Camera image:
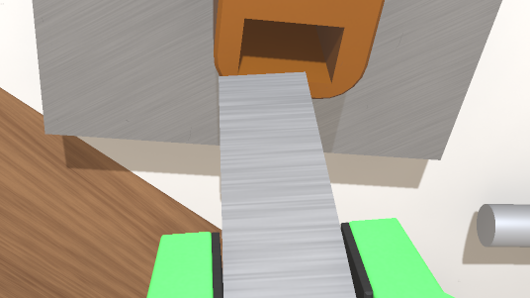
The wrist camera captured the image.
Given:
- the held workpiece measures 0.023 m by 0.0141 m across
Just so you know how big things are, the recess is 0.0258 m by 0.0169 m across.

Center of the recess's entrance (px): (289, 52)
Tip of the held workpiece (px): (262, 96)
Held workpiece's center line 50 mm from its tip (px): (277, 224)
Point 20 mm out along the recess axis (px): (297, 93)
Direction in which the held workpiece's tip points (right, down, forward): [-0.05, -0.63, 0.77]
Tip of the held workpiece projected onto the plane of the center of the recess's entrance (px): (262, 93)
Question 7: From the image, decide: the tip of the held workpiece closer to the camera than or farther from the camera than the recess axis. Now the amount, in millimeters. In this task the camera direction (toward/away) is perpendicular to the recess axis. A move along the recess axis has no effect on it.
Farther, 11.0 mm
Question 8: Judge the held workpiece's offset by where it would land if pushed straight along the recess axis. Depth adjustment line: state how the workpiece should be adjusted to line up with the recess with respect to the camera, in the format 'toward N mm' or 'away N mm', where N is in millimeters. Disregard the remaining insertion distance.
toward 11.0 mm
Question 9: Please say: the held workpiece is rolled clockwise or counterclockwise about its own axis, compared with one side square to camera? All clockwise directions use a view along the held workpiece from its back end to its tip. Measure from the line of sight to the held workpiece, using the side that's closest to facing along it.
Clockwise
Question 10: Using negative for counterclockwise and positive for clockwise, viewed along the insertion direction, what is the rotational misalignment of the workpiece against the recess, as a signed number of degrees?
-9°
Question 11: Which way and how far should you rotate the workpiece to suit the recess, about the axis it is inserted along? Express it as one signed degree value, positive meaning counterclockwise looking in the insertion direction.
-9°
